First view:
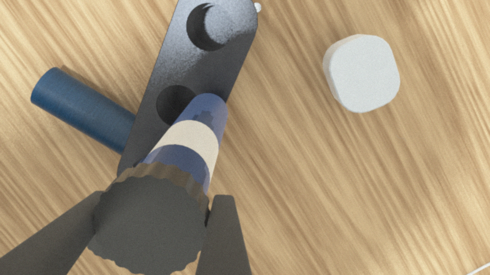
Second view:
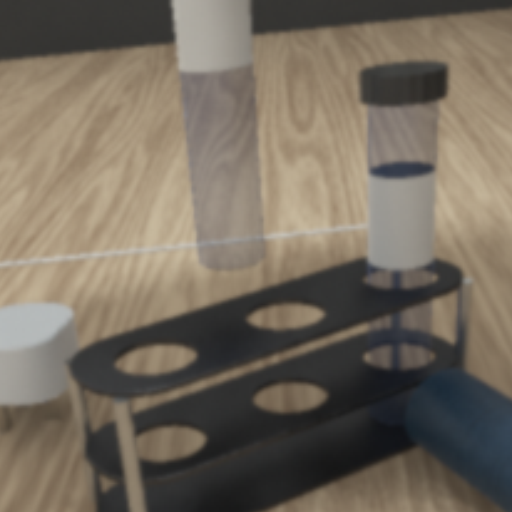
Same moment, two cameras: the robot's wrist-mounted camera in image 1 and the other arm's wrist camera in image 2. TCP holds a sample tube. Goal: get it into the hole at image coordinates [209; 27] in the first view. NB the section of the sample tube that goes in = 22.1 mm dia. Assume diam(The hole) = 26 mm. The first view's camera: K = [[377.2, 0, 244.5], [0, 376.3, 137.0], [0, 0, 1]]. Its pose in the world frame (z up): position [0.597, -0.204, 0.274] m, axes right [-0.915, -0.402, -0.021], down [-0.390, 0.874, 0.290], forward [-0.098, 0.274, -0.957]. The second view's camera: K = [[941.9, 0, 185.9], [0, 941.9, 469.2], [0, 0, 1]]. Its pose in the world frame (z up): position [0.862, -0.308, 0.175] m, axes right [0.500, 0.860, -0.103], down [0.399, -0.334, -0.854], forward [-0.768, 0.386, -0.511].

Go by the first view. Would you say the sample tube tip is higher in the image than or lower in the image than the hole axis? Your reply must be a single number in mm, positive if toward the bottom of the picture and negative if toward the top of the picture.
44.8
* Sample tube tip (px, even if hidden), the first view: [208, 112]
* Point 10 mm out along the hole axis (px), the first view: [207, 27]
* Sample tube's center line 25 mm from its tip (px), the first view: [202, 124]
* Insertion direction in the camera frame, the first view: [0.02, -0.29, 0.96]
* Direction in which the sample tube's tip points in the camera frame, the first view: [0.02, -0.29, 0.96]
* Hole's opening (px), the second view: [155, 356]
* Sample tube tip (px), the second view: [232, 260]
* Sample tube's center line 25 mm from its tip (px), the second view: [225, 184]
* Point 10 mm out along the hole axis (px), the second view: [151, 326]
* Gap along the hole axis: 15.9 mm
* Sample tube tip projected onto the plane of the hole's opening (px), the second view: [235, 305]
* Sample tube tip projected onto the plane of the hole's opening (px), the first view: [211, 106]
